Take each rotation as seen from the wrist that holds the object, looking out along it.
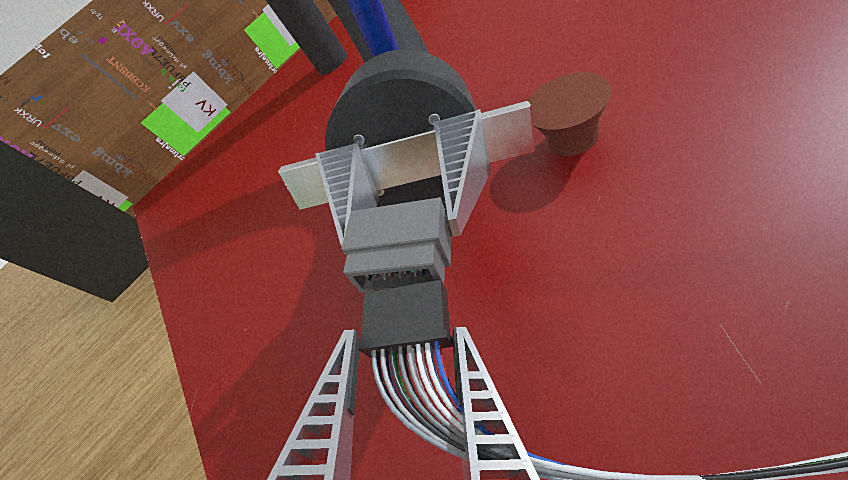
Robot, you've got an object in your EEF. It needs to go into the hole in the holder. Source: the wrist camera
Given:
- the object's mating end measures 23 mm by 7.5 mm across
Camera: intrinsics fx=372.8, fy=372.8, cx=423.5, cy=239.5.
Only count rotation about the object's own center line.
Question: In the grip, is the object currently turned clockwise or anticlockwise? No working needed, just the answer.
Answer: Anticlockwise

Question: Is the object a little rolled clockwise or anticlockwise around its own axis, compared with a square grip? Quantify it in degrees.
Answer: 17° anticlockwise
